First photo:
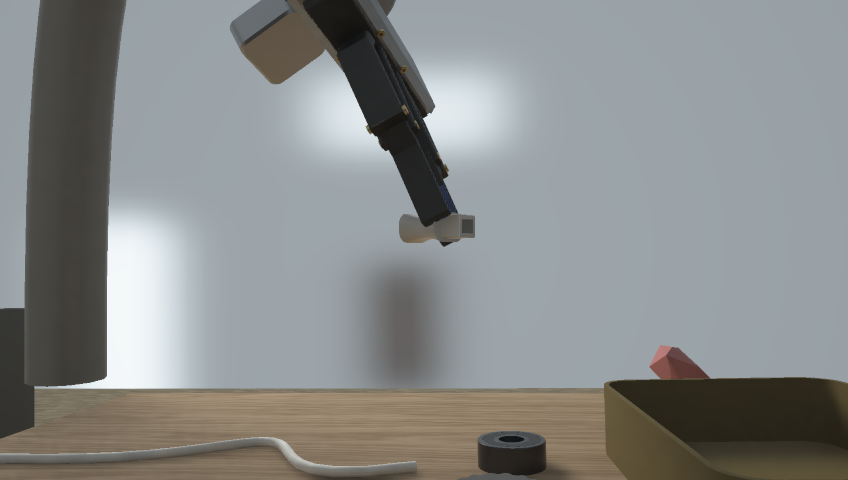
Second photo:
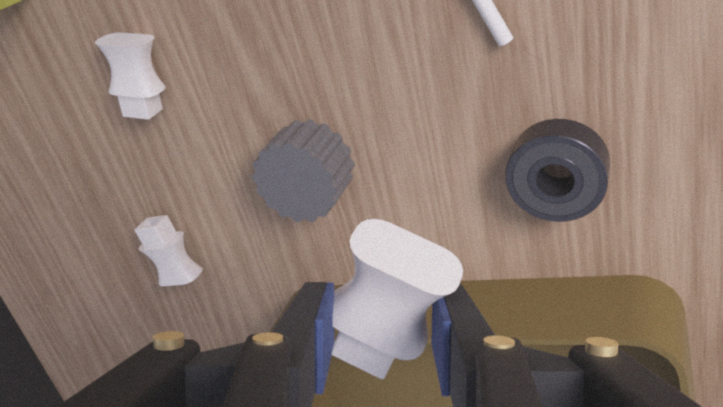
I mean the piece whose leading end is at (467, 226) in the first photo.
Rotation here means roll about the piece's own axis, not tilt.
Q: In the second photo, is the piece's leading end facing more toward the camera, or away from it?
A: Away
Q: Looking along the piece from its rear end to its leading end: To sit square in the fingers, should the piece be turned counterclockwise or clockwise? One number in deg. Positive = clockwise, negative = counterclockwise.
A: -19
